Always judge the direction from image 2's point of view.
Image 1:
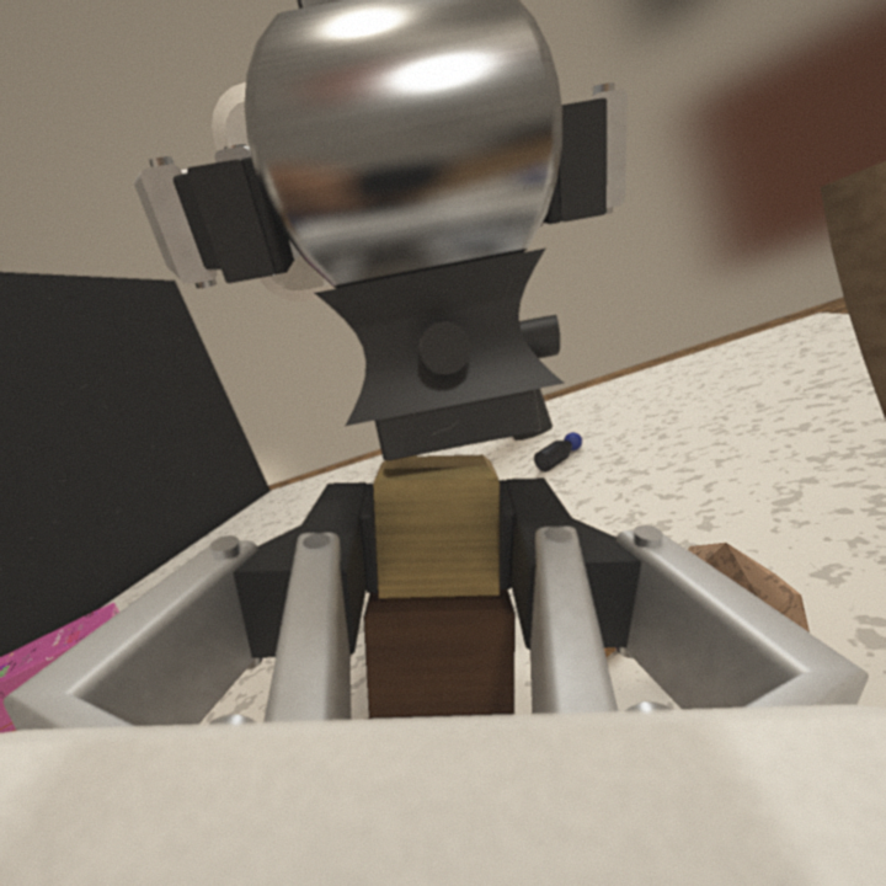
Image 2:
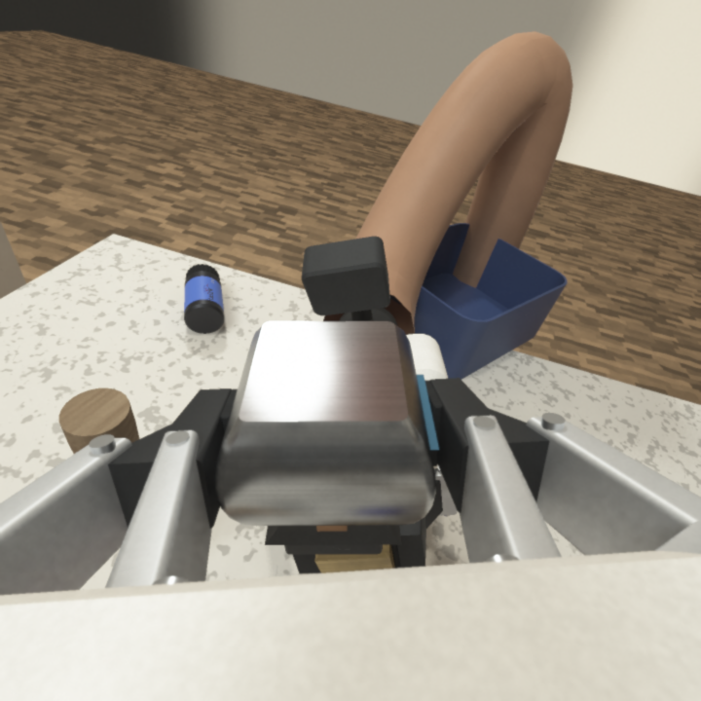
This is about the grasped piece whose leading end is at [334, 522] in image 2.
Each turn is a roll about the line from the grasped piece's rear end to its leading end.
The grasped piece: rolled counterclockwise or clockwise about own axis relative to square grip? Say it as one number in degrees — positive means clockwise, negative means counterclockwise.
+3
